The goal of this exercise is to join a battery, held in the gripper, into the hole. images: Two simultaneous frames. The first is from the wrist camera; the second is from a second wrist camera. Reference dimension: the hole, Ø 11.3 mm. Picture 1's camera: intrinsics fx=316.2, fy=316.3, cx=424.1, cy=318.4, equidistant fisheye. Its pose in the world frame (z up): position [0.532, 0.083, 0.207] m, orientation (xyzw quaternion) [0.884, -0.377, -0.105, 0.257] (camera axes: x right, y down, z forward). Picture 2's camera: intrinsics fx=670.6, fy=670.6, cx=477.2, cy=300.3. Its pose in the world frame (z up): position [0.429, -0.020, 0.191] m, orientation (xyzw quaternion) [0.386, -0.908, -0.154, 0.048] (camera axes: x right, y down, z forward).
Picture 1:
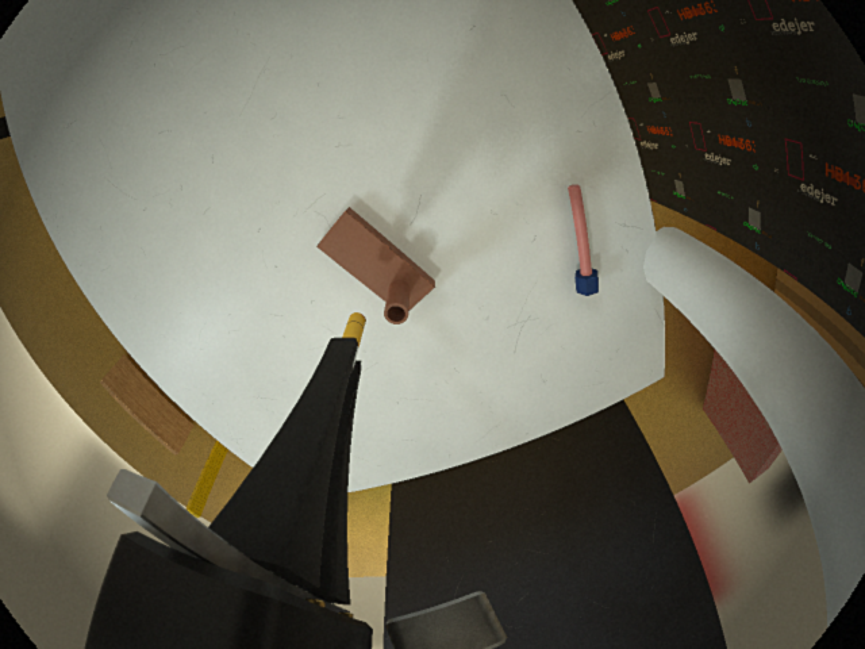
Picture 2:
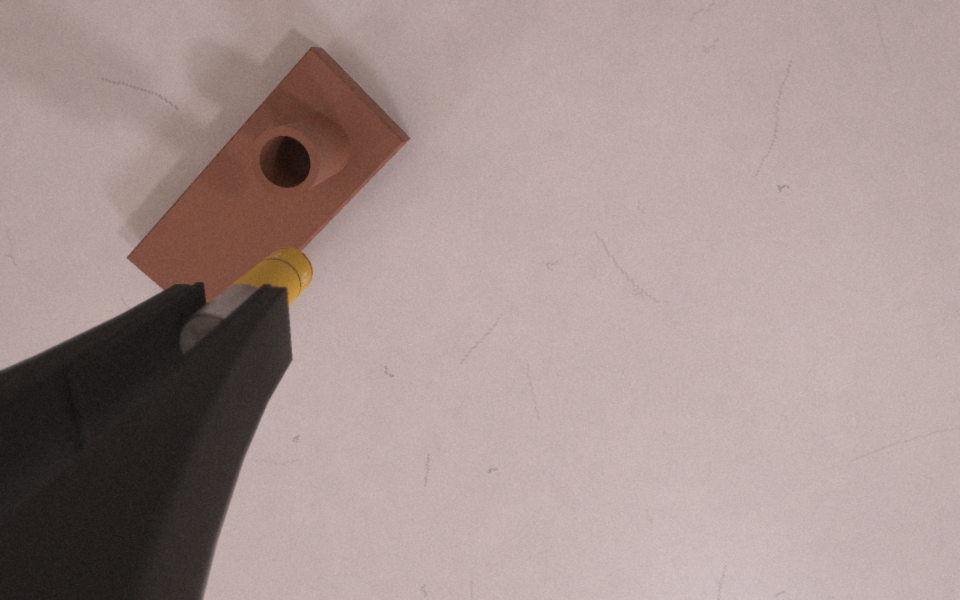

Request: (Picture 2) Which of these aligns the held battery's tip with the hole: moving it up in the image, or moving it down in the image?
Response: up
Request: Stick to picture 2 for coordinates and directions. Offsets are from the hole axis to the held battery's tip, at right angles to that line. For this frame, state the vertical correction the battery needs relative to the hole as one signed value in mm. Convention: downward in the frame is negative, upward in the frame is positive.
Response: +23.2 mm
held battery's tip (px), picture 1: (357, 319)
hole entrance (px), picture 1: (396, 314)
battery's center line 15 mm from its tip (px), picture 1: (353, 333)
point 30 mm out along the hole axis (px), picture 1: (392, 343)
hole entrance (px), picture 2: (284, 162)
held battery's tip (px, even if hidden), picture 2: (290, 269)
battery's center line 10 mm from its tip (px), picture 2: (276, 282)
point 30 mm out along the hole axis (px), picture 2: (233, 182)
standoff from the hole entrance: 4.3 mm
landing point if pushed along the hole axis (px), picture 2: (295, 264)
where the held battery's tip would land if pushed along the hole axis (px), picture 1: (358, 315)
